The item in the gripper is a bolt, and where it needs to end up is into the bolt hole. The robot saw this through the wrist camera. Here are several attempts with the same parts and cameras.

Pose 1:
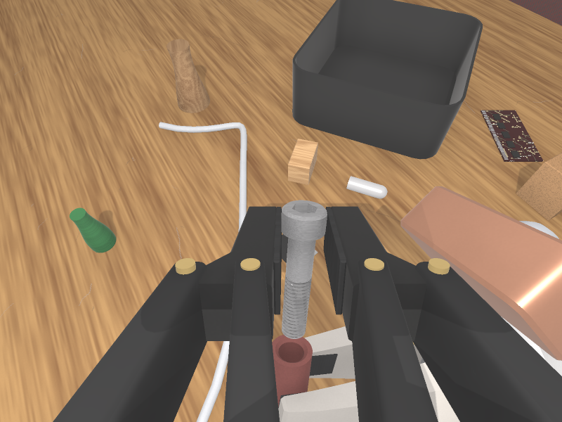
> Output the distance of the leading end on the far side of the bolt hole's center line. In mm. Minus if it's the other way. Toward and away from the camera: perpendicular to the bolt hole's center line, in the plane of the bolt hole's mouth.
-0.3

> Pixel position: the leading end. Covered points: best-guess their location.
(293, 330)

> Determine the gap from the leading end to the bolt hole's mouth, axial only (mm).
11.0 mm

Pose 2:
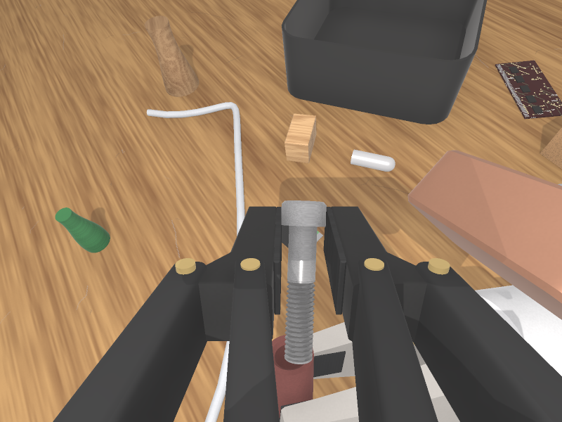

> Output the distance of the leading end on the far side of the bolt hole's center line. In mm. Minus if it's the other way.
-5.0

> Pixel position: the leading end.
(298, 358)

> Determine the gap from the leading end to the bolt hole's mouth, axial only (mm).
3.7 mm

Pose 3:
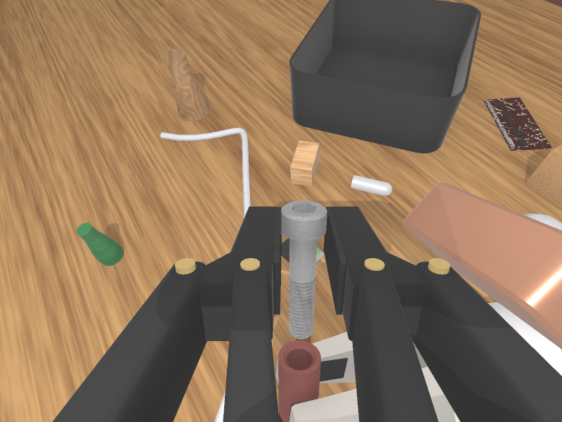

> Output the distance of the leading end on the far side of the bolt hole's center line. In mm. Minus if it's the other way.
+2.4

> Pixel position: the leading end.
(301, 330)

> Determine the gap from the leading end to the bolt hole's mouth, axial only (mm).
12.0 mm

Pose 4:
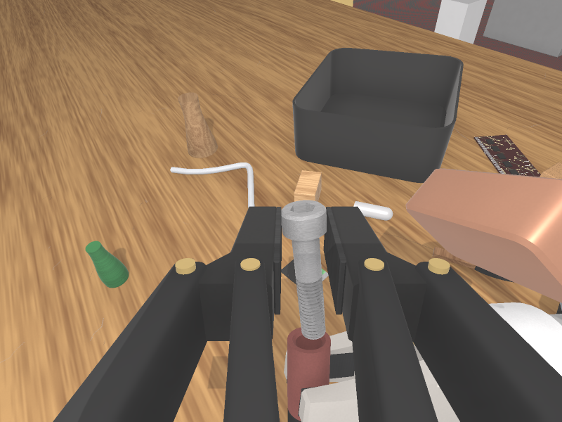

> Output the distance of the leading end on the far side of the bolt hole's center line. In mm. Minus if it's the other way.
-0.8

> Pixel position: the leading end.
(313, 331)

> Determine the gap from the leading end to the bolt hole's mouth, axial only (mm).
4.5 mm

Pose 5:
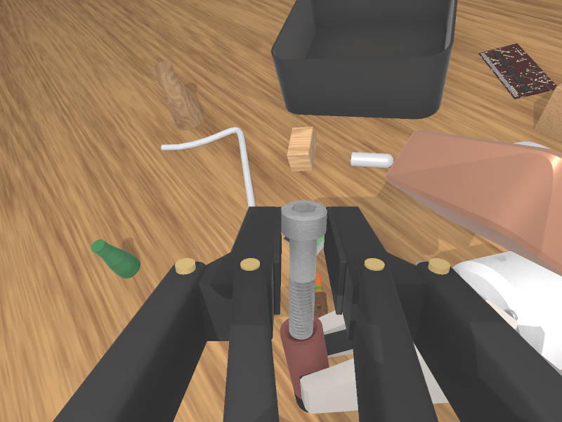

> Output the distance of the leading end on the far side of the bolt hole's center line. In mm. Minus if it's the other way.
-2.1

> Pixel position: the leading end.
(301, 330)

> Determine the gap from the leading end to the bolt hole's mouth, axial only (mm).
0.9 mm

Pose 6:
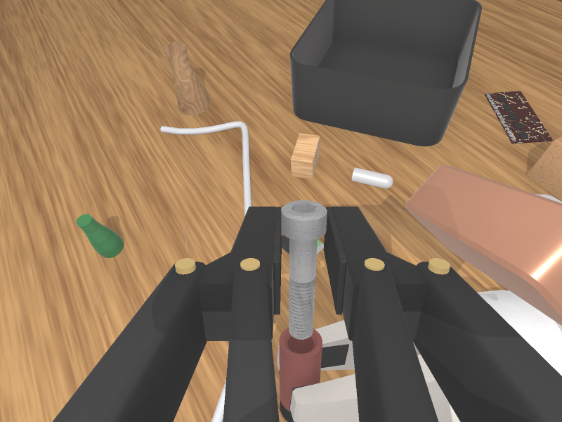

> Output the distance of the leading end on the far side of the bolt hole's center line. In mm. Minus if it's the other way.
0.0

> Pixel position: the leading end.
(301, 330)

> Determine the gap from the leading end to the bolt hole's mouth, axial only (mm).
5.3 mm

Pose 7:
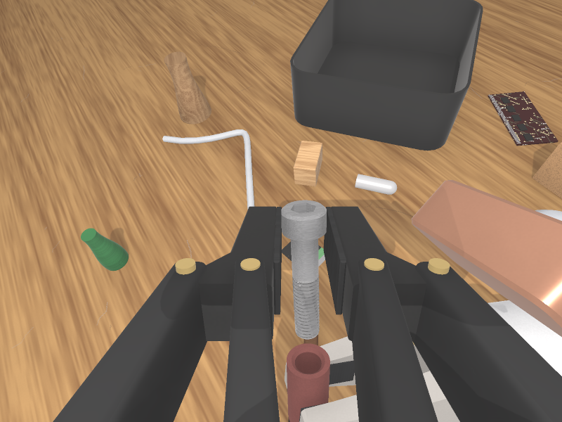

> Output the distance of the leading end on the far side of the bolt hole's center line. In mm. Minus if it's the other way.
+4.4

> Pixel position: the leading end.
(307, 330)

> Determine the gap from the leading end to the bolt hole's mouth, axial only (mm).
11.5 mm

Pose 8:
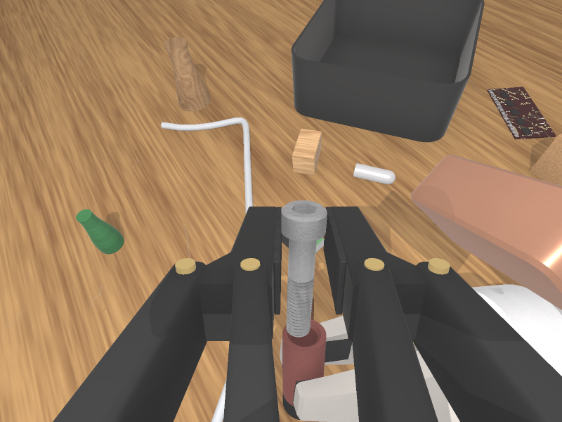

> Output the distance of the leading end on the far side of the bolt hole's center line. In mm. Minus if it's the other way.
+1.7

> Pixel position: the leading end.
(298, 328)

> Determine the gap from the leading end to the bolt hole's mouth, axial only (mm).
0.9 mm
